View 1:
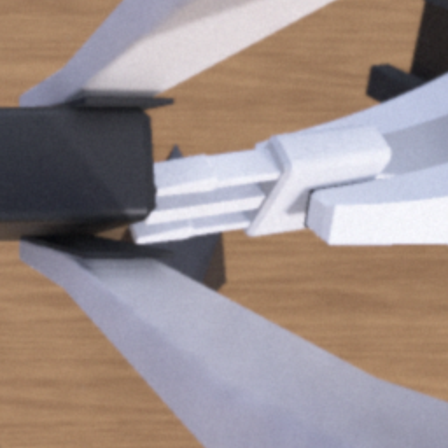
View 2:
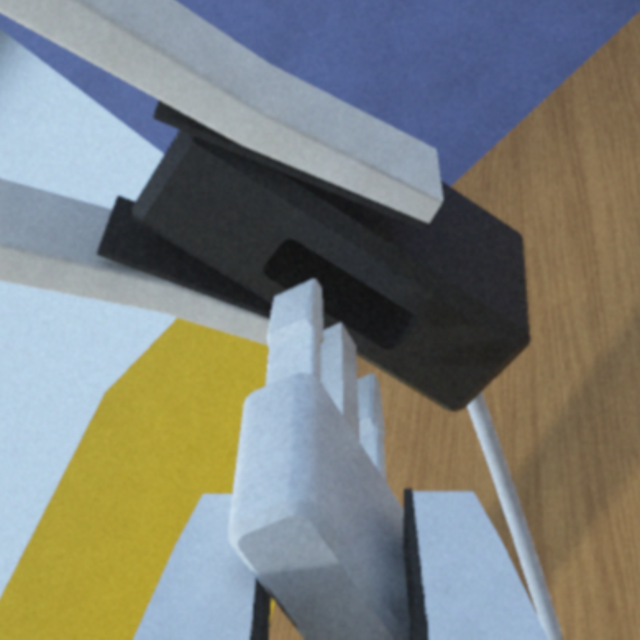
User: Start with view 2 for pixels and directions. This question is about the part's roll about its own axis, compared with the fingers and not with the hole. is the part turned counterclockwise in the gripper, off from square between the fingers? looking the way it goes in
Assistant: yes
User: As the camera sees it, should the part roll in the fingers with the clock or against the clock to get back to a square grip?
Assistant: with the clock
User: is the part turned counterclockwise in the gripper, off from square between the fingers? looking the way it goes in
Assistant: yes
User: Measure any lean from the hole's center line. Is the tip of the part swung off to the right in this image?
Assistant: No.
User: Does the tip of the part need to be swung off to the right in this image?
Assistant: Yes.
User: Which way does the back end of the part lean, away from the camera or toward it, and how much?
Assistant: Toward the camera, 5 degrees.
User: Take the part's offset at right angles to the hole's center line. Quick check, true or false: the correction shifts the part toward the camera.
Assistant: True
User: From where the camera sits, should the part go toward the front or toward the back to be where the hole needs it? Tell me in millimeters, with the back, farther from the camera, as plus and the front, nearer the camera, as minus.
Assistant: -3.6 mm
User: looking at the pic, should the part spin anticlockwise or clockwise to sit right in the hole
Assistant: anticlockwise
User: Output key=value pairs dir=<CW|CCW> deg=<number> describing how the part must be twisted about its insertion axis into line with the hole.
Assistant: dir=CCW deg=28
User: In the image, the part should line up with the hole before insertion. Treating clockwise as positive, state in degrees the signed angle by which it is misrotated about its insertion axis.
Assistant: +28°
